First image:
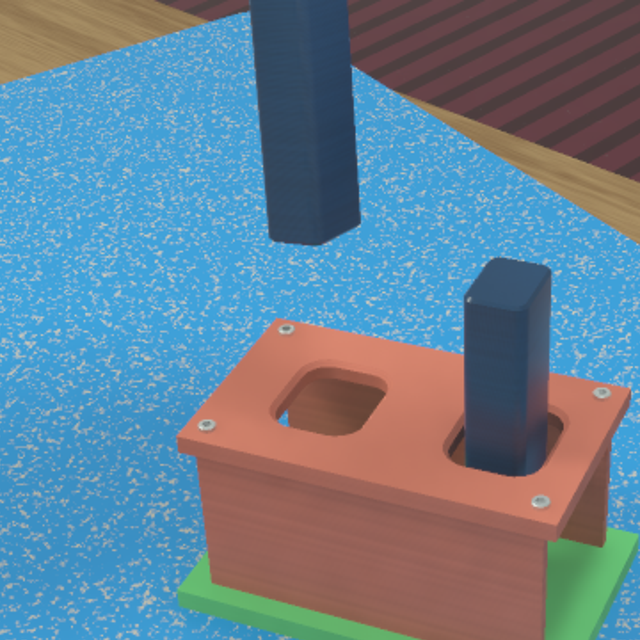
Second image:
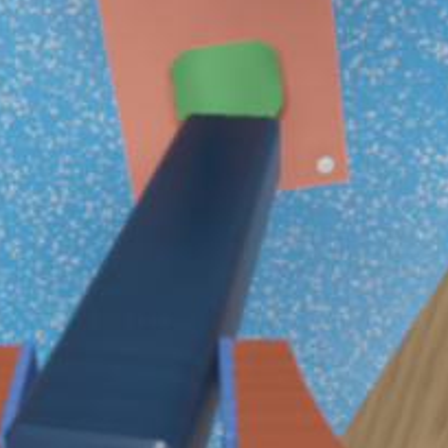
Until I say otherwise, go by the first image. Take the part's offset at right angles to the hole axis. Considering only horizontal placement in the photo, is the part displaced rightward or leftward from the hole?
It's displaced leftward.
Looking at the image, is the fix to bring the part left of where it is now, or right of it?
The fix is to bring it right.
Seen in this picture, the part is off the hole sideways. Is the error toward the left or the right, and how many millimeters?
Toward the left, 1.3 mm
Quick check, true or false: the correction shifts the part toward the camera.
True
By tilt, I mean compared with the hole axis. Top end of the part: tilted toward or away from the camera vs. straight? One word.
away
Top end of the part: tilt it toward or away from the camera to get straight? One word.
toward
